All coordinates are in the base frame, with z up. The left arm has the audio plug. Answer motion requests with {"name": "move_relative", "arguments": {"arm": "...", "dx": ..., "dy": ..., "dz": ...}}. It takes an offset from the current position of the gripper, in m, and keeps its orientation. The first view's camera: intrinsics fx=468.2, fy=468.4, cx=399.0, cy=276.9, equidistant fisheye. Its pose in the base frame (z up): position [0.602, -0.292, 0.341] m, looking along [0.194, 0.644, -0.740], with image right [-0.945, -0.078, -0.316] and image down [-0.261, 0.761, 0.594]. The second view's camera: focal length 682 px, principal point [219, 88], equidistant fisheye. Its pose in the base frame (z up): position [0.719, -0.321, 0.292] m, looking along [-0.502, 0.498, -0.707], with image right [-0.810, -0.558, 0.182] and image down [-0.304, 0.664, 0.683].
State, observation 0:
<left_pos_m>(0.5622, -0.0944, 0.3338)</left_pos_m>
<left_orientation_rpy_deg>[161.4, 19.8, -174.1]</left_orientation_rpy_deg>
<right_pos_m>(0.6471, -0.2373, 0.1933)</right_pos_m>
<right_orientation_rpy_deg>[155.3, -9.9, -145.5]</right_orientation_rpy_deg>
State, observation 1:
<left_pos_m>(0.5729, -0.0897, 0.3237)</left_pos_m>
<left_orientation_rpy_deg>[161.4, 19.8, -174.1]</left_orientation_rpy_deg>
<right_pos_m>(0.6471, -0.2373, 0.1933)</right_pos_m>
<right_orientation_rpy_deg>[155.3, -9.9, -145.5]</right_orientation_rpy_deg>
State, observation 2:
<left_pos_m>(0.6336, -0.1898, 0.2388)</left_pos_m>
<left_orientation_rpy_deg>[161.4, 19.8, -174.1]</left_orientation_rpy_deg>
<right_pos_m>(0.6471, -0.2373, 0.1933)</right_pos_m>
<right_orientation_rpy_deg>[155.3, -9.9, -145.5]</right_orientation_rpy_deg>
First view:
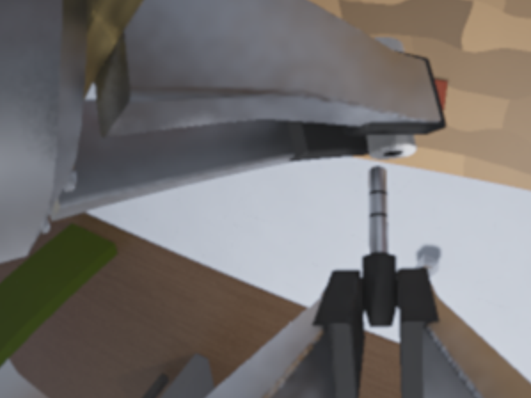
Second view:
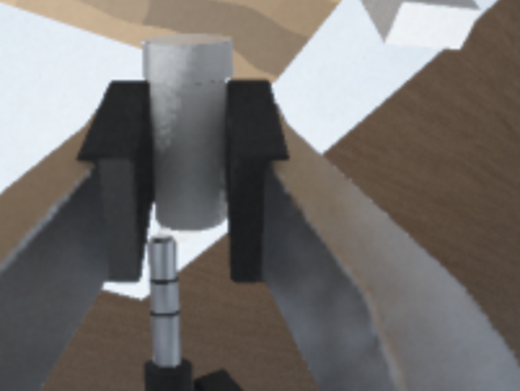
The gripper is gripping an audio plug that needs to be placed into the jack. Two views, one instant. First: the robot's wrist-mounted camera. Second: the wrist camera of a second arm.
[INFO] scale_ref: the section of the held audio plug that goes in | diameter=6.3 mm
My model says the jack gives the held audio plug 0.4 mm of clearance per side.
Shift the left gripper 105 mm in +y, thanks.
{"name": "move_relative", "arguments": {"arm": "left", "dx": 0.0000, "dy": 0.1050, "dz": 0.0000}}
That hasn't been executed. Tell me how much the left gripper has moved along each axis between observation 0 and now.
(0.0714, -0.0954, -0.0950)
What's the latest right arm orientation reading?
[155.3, -9.9, -145.5]
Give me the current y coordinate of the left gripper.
-0.1898
